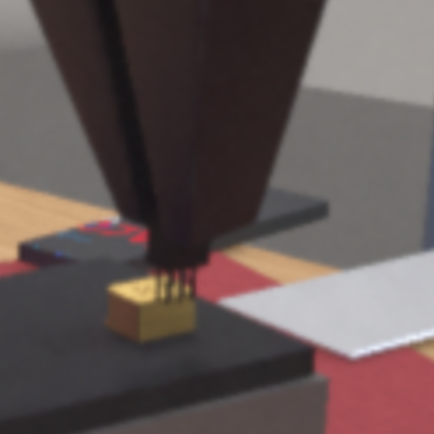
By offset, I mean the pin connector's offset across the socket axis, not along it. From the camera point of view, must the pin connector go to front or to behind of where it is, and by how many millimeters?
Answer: To behind, 9 mm
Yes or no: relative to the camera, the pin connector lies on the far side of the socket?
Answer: No
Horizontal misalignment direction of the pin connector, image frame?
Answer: right
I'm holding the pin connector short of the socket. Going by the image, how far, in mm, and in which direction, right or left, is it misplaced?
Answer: 4 mm, right
